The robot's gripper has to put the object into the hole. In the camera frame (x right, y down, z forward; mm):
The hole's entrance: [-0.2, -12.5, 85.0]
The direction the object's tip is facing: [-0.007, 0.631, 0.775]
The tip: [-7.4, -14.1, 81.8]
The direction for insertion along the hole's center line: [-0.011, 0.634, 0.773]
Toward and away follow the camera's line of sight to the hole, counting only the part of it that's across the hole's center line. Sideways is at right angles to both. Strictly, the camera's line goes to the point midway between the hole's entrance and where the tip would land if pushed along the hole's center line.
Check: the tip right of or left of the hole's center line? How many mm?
7.3 mm left
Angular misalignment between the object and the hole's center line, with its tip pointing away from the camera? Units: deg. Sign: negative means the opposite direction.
0
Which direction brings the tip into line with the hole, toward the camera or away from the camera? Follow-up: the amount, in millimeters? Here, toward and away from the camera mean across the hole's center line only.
0.4 mm away
